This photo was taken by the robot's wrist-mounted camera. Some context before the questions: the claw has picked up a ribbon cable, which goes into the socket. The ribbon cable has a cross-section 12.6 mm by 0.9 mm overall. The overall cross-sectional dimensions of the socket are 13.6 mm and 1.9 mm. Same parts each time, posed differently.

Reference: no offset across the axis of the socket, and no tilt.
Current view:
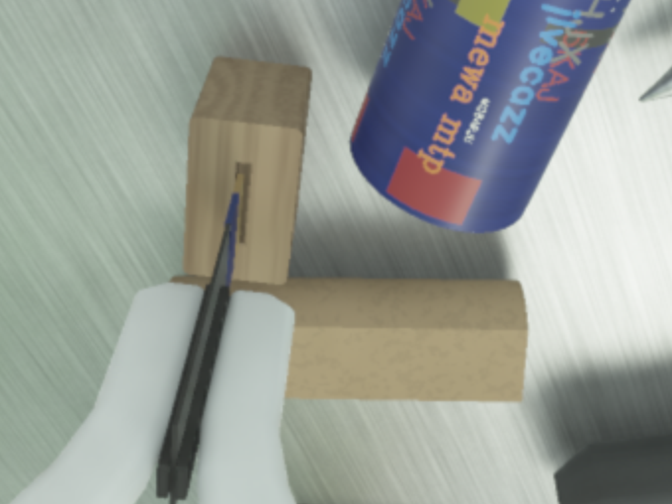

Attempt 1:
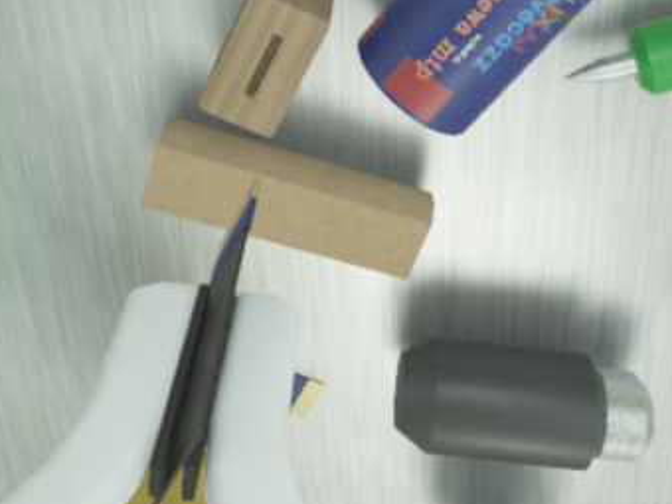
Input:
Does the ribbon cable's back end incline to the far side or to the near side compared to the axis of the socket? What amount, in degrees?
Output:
0°

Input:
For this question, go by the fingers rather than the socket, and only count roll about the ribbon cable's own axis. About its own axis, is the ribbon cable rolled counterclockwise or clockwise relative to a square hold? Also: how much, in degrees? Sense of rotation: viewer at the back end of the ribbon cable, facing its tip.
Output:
Clockwise, 19°

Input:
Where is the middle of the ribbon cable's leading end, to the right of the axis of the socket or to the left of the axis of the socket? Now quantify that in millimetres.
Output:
Right, 2 mm

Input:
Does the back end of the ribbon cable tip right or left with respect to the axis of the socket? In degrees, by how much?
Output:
0°
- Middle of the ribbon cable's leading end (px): [240, 212]

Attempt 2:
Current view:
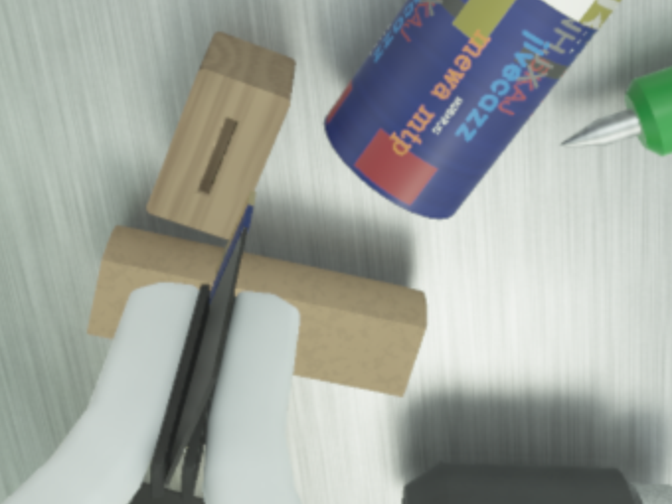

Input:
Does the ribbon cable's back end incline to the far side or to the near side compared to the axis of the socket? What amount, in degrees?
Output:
Near side, 4°

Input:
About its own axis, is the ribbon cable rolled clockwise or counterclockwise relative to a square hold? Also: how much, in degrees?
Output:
Clockwise, 16°

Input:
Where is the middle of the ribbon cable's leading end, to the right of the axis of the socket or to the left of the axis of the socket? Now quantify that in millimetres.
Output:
Right, 5 mm
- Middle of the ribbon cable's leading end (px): [236, 230]

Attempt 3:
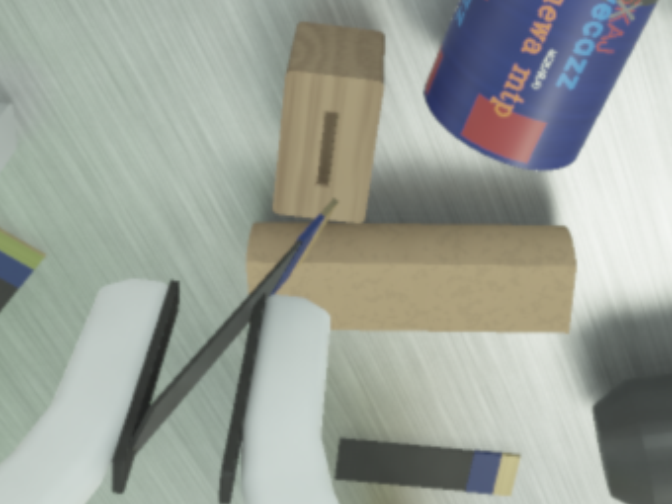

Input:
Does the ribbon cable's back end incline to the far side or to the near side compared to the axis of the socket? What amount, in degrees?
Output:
Near side, 3°

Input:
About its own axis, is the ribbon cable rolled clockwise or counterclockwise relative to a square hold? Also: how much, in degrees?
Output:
Clockwise, 20°

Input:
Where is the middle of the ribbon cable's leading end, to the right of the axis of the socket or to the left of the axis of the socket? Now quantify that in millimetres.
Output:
0 mm

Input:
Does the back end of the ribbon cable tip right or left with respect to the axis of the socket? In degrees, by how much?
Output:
Left, 23°
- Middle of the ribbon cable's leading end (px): [317, 230]

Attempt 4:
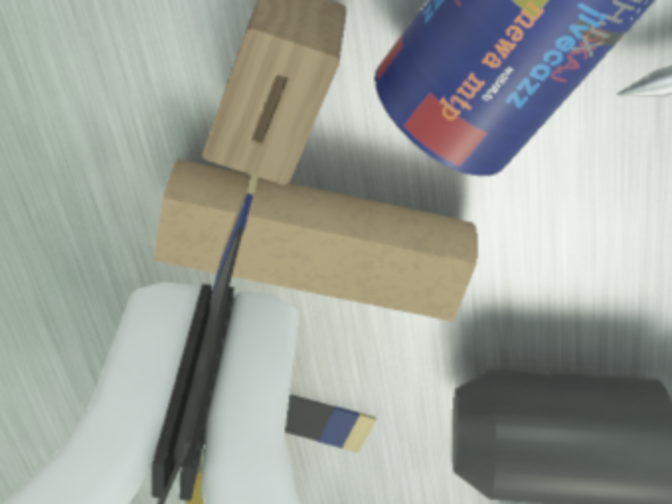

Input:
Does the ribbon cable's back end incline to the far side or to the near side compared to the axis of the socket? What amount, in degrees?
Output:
0°

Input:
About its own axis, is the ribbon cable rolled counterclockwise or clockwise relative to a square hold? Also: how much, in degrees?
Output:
Clockwise, 14°

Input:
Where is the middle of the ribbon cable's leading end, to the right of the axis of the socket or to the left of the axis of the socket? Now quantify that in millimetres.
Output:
0 mm

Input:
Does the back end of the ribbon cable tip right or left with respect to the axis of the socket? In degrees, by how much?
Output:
0°
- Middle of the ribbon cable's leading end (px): [241, 207]

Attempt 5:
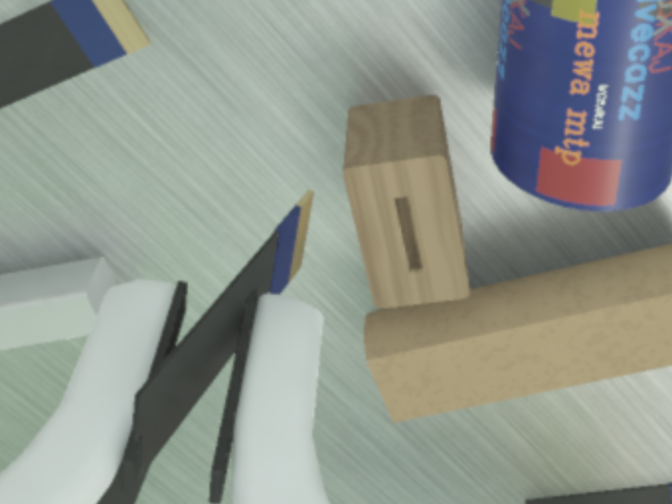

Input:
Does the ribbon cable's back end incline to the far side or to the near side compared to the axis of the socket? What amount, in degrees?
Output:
Near side, 5°

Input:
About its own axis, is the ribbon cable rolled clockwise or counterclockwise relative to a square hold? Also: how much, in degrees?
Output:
Clockwise, 3°

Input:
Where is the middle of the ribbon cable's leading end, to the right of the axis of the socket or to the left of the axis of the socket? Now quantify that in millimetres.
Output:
Left, 15 mm

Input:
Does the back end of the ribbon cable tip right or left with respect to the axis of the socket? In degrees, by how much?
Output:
Left, 20°
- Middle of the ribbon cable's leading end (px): [304, 228]

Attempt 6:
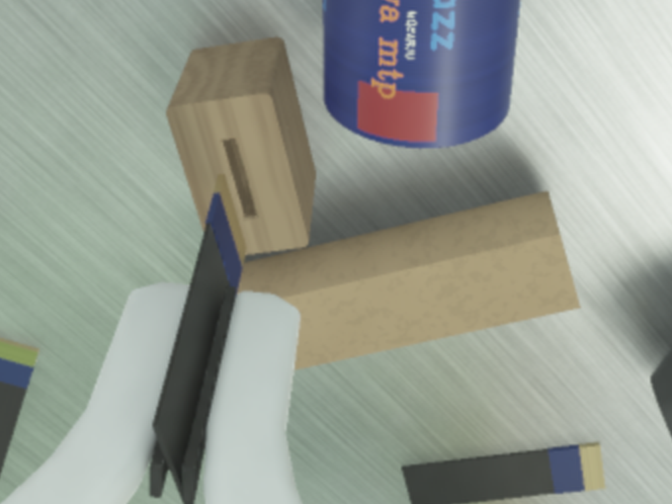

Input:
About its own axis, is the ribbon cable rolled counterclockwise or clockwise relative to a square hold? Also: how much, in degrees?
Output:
Counterclockwise, 17°

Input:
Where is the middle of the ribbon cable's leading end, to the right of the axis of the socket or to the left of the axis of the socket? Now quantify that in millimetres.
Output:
0 mm

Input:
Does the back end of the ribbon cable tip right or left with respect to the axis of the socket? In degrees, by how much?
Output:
0°
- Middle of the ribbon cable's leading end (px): [232, 211]

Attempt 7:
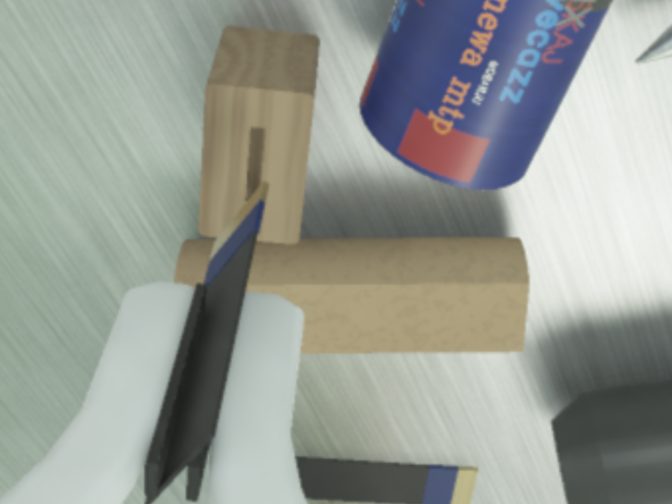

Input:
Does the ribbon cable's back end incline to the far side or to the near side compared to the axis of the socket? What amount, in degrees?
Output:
Near side, 1°

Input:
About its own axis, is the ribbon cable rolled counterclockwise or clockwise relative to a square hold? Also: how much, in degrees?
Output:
Clockwise, 29°

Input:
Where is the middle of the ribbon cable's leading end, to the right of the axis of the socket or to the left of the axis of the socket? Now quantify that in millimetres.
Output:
Left, 1 mm

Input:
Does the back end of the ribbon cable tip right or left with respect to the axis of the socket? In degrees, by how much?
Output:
Left, 2°
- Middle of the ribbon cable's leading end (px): [241, 212]
